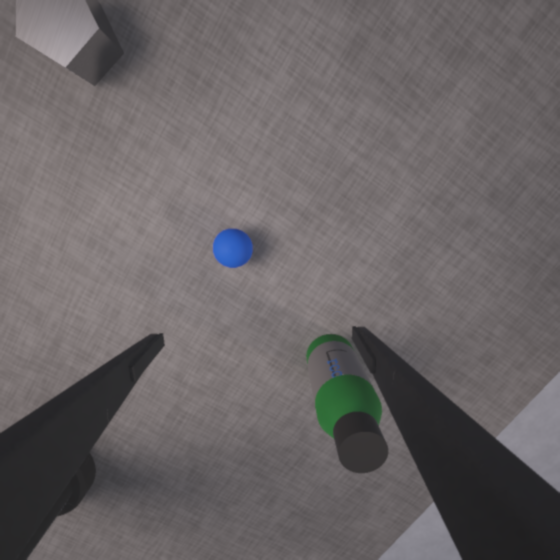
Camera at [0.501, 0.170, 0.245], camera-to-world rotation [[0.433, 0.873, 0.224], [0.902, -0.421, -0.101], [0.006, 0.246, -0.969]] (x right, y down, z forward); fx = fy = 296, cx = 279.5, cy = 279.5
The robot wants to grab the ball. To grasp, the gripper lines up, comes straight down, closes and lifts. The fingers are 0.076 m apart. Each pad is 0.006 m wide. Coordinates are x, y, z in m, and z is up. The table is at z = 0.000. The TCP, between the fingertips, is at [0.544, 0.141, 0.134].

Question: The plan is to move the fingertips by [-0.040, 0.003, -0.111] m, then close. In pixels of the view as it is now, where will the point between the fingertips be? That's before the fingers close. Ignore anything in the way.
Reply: [247, 224]

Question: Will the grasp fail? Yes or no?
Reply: Yes
